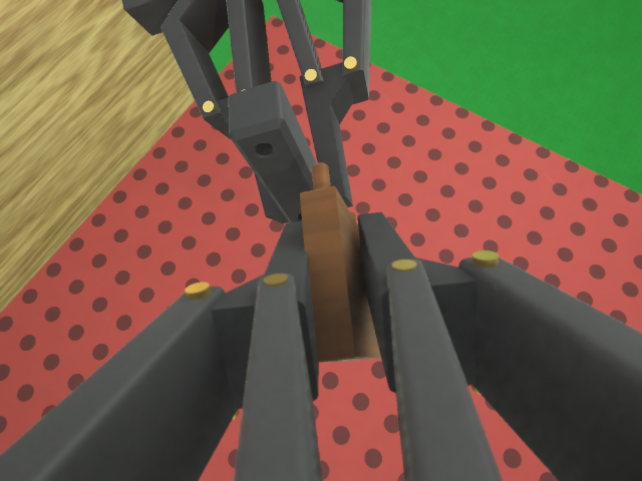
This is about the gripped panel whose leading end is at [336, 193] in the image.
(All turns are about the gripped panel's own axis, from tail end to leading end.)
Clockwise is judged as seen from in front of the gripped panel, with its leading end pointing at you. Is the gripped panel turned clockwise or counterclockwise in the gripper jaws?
clockwise
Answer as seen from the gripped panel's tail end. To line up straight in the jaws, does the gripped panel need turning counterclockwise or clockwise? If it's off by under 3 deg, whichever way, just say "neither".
clockwise
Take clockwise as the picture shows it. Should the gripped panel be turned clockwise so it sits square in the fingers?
yes
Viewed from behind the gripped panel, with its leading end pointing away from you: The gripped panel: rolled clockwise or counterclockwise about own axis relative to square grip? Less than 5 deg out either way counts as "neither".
counterclockwise
